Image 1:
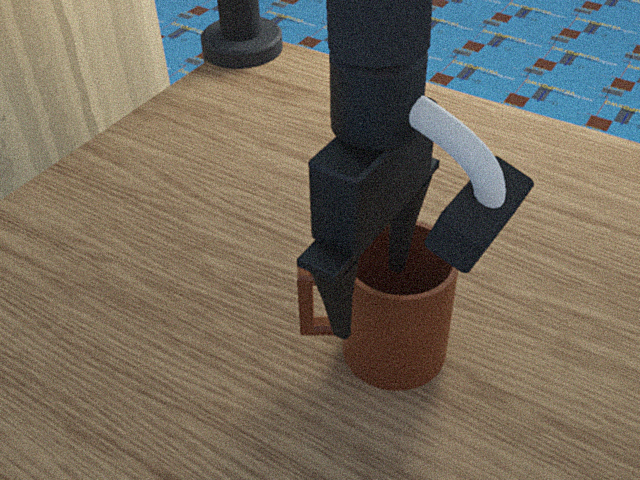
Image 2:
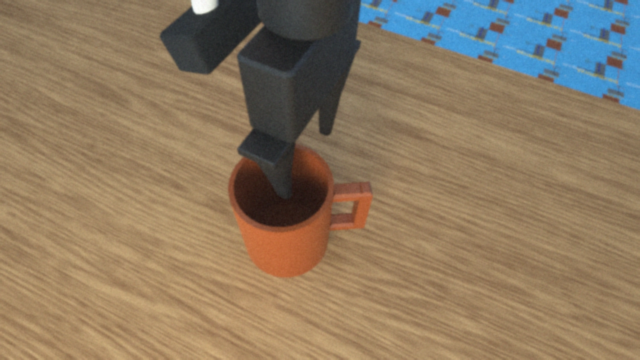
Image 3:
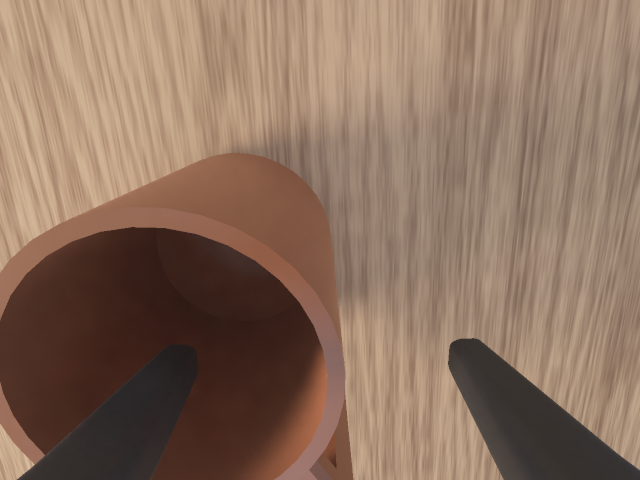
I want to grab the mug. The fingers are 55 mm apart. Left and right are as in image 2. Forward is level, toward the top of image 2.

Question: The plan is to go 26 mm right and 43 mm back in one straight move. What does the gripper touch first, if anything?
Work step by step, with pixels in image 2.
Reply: Path of the gripper's tip: (306, 161) to (343, 215)
Height above the table: 75 mm to 75 mm
After 24 mm, a finger hits the mug at (304, 221).
Answer: The mug
